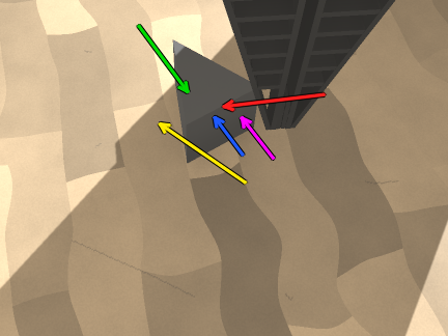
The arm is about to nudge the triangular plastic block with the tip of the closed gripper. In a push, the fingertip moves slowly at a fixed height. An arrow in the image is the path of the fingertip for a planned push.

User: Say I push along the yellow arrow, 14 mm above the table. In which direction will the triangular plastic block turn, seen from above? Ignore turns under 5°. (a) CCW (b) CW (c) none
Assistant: b
